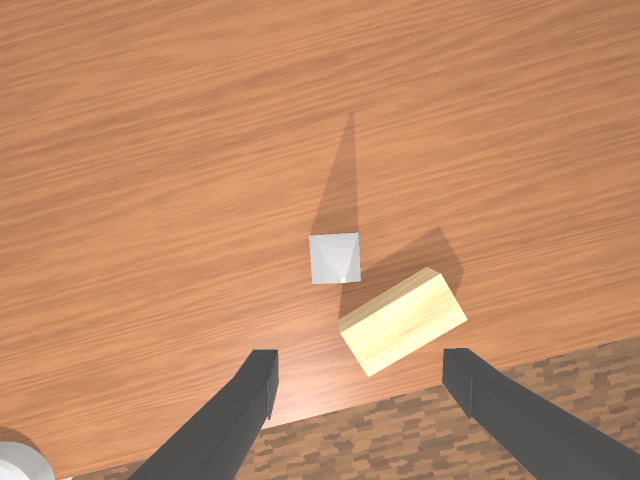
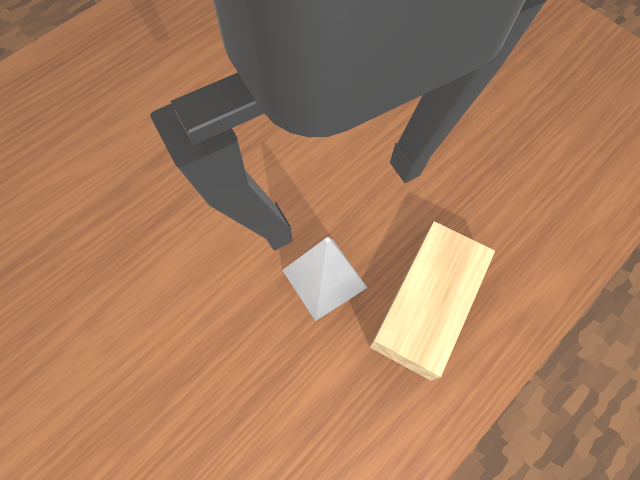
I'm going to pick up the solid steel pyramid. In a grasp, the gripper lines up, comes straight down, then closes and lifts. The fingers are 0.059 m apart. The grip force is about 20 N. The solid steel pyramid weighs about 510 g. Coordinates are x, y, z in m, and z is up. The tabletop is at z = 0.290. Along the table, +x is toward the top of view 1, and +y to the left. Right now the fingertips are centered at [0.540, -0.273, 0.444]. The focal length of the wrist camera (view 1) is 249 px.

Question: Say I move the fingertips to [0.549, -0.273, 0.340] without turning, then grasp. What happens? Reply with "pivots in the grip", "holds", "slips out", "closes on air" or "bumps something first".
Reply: holds

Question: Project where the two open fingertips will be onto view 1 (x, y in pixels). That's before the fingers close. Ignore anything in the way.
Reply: [300, 273] and [377, 273]

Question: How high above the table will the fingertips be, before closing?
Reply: 0.050 m

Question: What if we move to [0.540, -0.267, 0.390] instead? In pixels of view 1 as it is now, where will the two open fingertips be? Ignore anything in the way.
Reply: [284, 309] and [387, 308]

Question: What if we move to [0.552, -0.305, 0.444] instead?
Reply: [369, 334] and [535, 333]
